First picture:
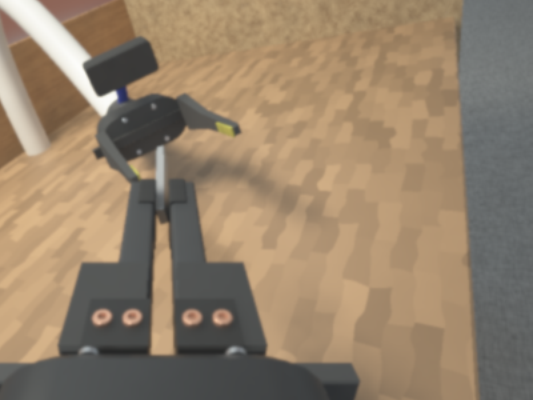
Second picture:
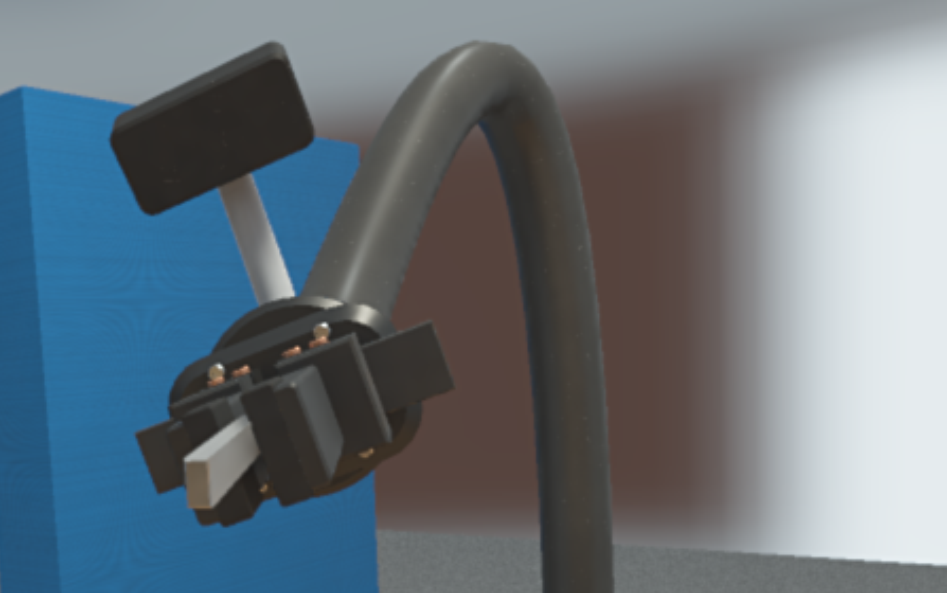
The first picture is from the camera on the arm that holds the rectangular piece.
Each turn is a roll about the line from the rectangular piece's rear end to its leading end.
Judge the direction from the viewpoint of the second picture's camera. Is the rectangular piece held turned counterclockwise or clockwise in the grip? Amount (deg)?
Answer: Clockwise, 16.9°
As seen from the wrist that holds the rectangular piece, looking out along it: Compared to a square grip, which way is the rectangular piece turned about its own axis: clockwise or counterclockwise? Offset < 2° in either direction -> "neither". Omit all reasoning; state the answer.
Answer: Counterclockwise
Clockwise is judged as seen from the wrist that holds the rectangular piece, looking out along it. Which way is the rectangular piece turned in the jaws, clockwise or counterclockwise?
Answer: Counterclockwise
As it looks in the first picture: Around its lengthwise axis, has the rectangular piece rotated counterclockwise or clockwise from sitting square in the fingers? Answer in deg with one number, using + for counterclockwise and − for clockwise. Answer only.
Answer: 16.9
